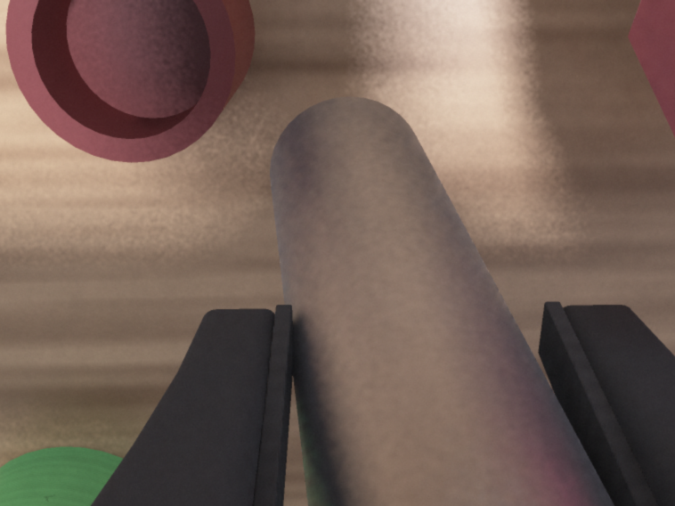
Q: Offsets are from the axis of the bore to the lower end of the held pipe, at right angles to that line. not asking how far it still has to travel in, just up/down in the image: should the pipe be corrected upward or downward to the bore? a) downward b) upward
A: b

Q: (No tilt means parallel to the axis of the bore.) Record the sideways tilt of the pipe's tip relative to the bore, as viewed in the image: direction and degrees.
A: Left, 6.2°

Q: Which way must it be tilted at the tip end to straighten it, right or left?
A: right

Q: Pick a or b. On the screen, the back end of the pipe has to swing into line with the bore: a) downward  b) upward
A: b

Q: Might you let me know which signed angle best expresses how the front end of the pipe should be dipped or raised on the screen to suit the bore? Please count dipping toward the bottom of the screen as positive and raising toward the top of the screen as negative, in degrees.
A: +9.1°

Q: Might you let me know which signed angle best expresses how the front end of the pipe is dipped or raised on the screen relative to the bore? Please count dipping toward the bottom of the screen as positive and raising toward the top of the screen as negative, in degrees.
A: -9.1°

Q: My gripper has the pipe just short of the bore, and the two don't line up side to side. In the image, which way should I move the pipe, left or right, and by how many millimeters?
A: Left, 24.3 mm

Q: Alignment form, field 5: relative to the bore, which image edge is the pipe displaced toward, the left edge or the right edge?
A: Right edge
